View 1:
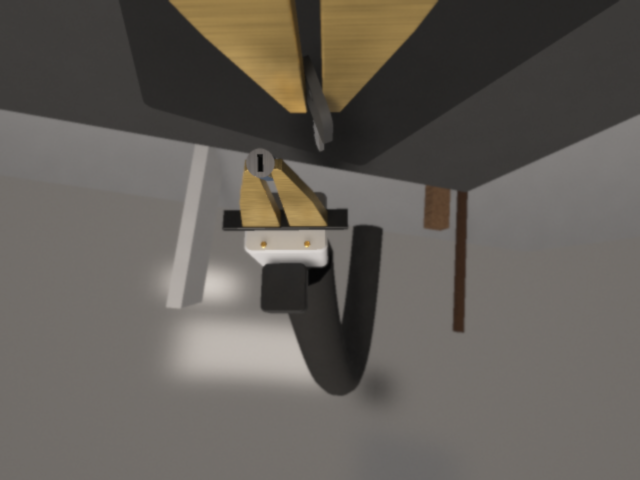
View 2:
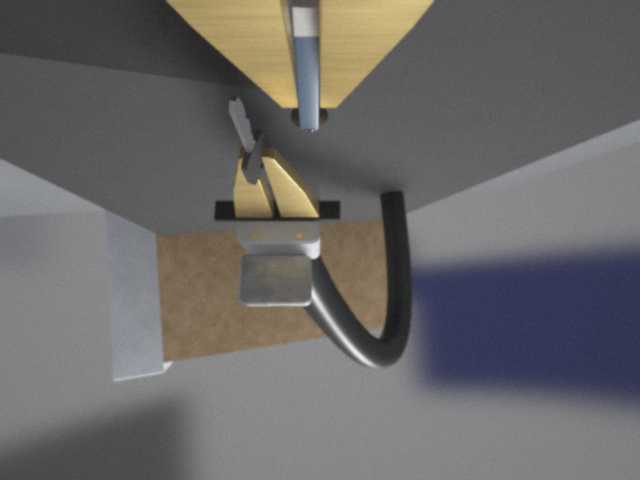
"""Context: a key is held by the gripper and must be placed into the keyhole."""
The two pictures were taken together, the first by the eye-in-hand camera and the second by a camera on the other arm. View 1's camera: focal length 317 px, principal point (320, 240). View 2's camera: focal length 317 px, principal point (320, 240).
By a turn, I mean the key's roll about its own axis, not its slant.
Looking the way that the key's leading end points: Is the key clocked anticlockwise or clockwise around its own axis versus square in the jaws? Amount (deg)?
Anticlockwise, 19.8 degrees

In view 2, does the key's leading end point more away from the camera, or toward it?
Toward

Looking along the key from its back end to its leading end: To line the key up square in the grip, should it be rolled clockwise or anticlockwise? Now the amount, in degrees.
Clockwise, 19.8 degrees

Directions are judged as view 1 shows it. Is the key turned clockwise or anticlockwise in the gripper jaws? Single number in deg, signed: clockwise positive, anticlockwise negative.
-19.8
